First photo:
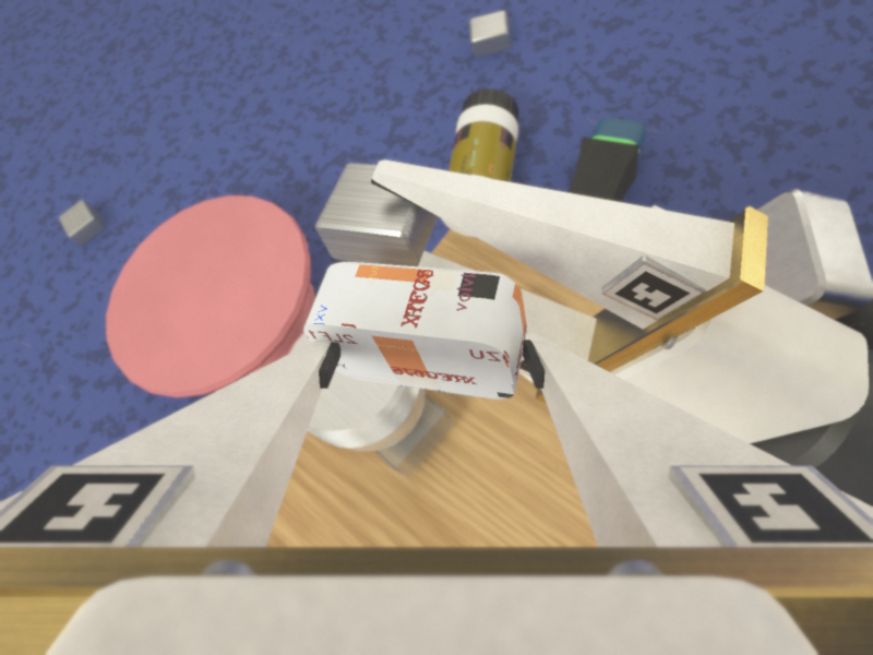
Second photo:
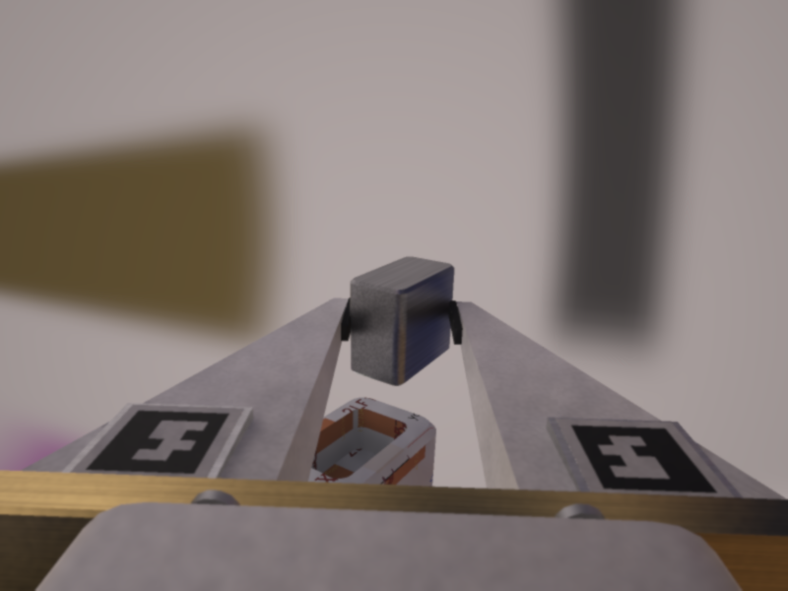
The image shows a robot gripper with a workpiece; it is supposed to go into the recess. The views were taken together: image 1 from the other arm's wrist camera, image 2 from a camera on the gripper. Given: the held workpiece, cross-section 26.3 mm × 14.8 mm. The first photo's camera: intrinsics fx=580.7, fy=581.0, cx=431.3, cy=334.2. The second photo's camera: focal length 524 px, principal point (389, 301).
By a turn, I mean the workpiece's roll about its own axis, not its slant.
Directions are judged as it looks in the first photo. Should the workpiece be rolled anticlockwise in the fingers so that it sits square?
no

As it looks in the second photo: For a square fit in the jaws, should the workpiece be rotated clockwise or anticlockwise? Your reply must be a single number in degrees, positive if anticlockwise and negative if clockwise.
31

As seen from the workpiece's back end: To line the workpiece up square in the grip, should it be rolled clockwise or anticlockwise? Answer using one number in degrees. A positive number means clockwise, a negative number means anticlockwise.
-31
